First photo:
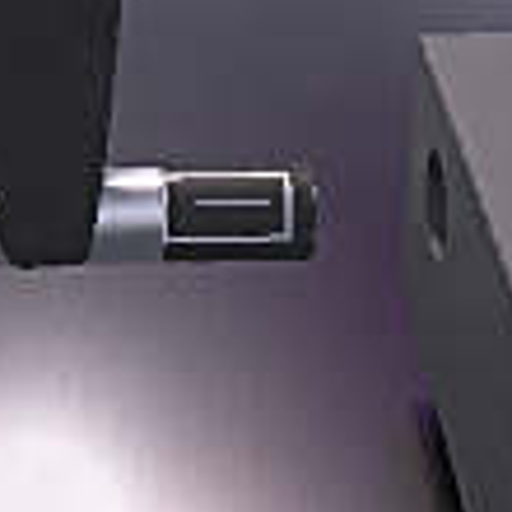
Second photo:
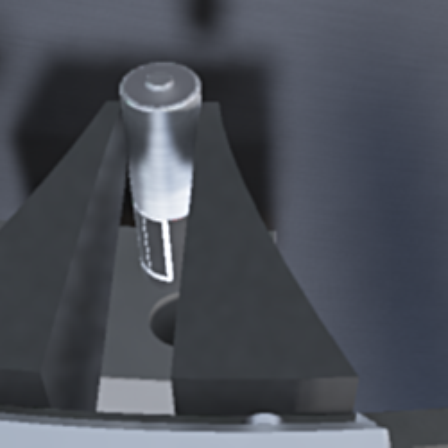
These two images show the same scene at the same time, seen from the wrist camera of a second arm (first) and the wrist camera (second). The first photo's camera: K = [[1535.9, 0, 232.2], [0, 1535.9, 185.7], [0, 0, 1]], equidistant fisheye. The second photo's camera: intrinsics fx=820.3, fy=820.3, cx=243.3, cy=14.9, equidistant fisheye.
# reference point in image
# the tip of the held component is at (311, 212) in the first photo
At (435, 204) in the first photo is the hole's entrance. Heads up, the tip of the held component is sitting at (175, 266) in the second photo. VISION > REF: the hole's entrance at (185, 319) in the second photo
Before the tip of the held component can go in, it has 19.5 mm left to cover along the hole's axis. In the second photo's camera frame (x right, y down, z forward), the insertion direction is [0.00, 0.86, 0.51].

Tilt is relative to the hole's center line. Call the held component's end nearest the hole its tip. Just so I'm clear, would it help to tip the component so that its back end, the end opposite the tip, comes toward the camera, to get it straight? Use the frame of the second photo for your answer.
No
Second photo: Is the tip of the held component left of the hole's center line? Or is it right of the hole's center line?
left
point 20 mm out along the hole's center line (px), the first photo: (307, 211)
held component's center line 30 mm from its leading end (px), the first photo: (113, 216)
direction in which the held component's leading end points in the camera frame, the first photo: [1.00, -0.02, 0.08]
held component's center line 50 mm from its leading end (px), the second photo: (159, 84)
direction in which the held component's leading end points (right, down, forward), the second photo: [0.00, 0.84, 0.54]
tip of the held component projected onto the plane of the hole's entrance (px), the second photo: (180, 320)
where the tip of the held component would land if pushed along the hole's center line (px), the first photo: (437, 206)
